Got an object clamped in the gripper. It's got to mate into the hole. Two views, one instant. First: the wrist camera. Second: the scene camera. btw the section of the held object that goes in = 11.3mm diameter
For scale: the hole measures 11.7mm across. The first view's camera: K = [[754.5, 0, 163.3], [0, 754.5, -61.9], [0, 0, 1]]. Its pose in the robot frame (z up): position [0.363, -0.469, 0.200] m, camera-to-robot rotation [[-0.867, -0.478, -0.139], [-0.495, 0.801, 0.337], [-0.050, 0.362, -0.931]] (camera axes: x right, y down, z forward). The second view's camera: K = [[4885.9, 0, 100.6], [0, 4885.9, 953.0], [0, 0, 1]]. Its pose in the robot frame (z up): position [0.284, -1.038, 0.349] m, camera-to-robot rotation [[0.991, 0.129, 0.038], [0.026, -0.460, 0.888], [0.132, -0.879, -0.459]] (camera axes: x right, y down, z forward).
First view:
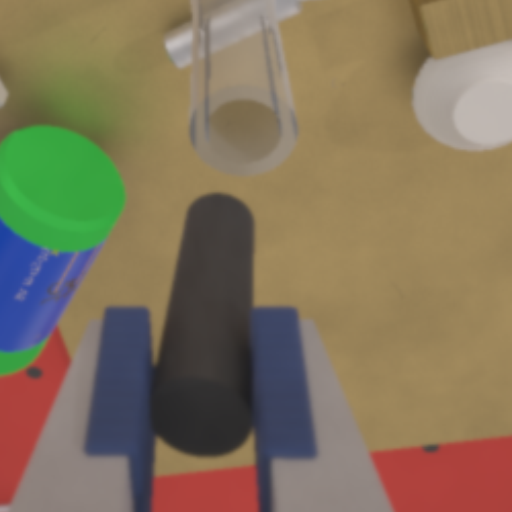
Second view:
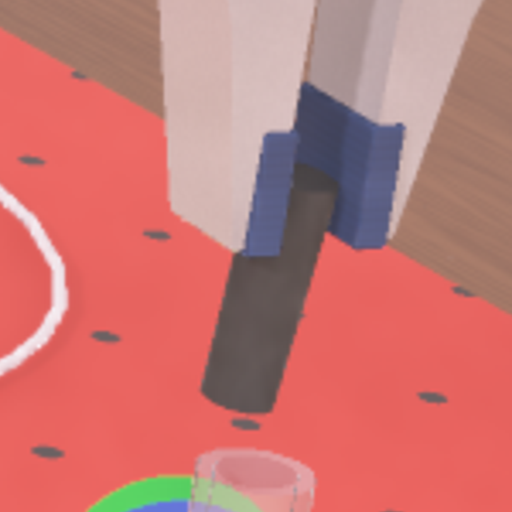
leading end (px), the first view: [219, 222]
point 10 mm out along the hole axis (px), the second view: [266, 403]
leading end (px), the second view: [237, 398]
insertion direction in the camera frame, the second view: [-0.13, 0.88, 0.46]
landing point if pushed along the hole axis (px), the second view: [231, 434]
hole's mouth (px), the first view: [243, 131]
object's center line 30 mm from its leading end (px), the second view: [291, 197]
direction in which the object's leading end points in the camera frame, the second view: [-0.23, 0.86, 0.45]
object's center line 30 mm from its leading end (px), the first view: [201, 393]
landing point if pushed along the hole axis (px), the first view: [219, 198]
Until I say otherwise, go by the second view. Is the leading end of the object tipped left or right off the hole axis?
left
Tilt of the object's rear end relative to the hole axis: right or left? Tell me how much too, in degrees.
right, 6 degrees
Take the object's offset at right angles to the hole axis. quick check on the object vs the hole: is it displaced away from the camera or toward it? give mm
away from the camera, 12.5 mm
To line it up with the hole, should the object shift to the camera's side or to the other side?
the camera's side
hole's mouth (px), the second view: [255, 471]
